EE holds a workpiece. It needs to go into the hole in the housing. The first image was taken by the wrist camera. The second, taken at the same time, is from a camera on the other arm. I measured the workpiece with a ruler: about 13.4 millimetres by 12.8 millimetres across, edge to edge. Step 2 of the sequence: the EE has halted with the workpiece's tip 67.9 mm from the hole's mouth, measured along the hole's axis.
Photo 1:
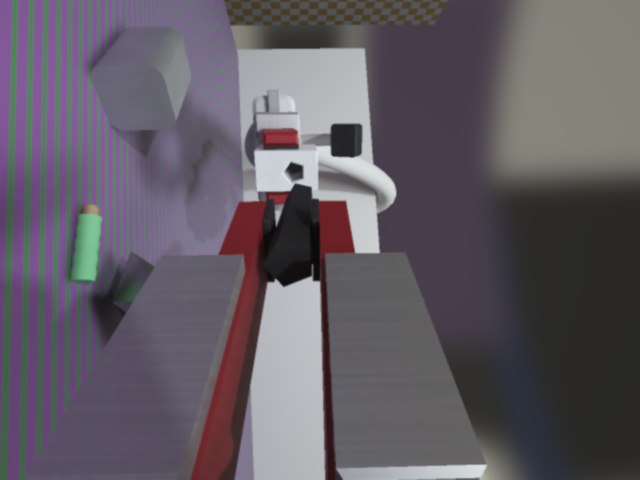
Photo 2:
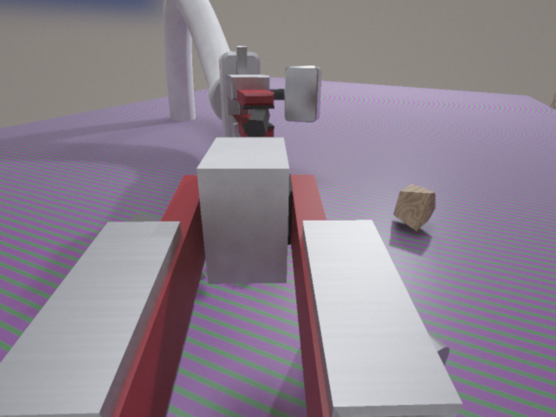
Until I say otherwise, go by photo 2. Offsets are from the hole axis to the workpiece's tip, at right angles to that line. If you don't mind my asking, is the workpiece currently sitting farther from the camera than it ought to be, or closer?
closer
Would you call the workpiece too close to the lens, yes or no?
Yes
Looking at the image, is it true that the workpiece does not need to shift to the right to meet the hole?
No
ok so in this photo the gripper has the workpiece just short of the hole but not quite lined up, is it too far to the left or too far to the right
too far to the left
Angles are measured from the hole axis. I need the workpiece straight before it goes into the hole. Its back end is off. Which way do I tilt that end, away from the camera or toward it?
Toward the camera.
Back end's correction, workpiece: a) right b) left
b
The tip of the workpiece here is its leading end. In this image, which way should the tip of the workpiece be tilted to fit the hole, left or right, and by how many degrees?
Right, 2 degrees
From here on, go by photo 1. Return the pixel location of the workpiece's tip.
(300, 196)
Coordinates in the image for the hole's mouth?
(294, 172)
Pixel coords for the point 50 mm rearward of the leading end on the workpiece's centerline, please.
(296, 223)
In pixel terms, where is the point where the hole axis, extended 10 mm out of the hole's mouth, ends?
(293, 175)
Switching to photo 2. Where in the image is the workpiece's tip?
(255, 129)
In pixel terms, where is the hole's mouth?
(249, 174)
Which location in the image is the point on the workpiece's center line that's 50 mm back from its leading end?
(259, 118)
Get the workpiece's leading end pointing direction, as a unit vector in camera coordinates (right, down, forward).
[0.00, 0.38, -0.93]
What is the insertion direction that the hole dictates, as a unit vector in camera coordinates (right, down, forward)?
[0.03, 0.41, -0.91]
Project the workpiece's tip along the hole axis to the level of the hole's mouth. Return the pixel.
(249, 164)
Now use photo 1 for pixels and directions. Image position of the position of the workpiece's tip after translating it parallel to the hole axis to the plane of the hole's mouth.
(300, 172)
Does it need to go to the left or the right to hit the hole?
left
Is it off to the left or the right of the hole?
right
